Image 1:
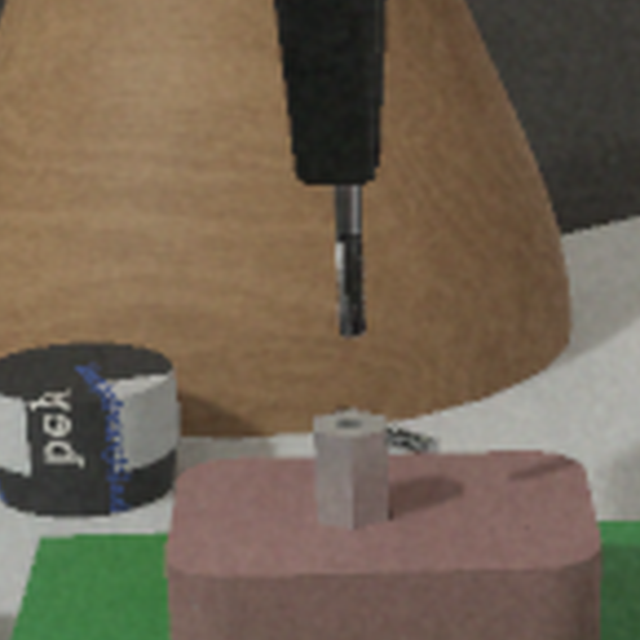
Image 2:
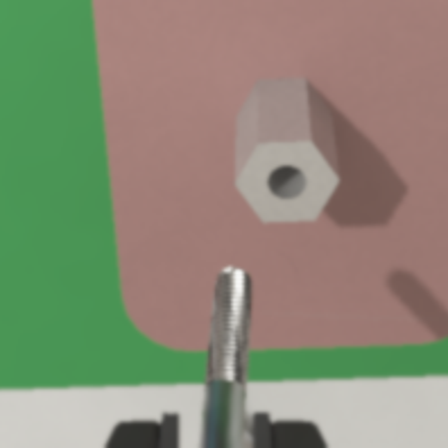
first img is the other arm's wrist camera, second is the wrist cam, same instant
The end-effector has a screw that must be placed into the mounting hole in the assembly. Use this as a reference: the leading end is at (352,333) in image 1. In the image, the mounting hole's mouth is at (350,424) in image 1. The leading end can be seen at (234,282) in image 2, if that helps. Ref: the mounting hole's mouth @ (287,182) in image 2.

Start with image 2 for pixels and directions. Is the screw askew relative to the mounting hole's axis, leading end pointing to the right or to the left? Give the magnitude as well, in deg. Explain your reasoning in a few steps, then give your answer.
Leading end at (234,282)
10 mm back along its center line: (226,382)
If it were straight, that would be at (231,382)
The difference has a component of 5.8 px to the left
At about 14.43 px/mm, that's 5.8 / 14.43 = 0.4 mm
Its back end leans asin(0.4 / 10) = 2° that way, so its leading end points to the right
Final answer: Right, 2°
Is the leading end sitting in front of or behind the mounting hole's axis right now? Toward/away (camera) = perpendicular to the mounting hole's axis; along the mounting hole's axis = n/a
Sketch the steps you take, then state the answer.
Image 2: leading end at (234,282), mounting hole at (287,182)
Image 1: leading end at (352,333), mounting hole at (350,424)
Let g be the gap along the axis, d the offset away from image 2's camera, and s the offset to the right in image 2
s ≈ -4.4 mm
In image 2 it looks 7.2 mm out along the axis: 0.57 g + 0.82 d + 0.03 s = 7.2
In image 1 it looks 9.5 mm out along the axis: 0.95 g - 0.02 d + 0.33 s = 9.5
Solving: g = 11.5 mm, d = 0.9 mm
Final answer: Behind
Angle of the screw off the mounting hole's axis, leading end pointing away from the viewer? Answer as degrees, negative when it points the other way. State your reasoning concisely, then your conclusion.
If it were straight, the screw would be seen about 39° from end-on
It's seen about 39° from end-on
Its back end leans 39 - 39 = 0°
Final answer: 0
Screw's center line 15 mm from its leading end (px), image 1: (347,194)
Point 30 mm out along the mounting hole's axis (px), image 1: (340,150)
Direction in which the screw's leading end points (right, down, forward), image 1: [0.02, 0.88, 0.48]
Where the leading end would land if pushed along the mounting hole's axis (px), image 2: (236,190)
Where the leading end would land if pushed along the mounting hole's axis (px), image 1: (356,437)
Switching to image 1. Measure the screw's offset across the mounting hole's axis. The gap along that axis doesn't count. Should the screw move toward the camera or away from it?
away
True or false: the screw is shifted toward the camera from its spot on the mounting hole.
True
